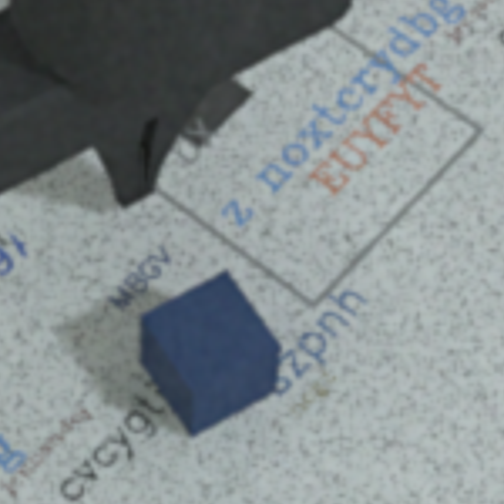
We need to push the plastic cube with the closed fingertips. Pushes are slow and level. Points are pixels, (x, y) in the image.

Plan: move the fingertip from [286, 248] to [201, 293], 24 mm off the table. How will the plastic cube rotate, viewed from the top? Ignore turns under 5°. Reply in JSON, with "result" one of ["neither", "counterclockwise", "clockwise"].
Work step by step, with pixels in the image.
In the image, it goes mostly left.
The center of mass is at [209, 354]. Projected to the push's height, it's at [210, 339].
The push's line passes above the center of mass.
Pushing left, above the center of mass, turns it counterclockwise.
Answer: {"result": "counterclockwise"}
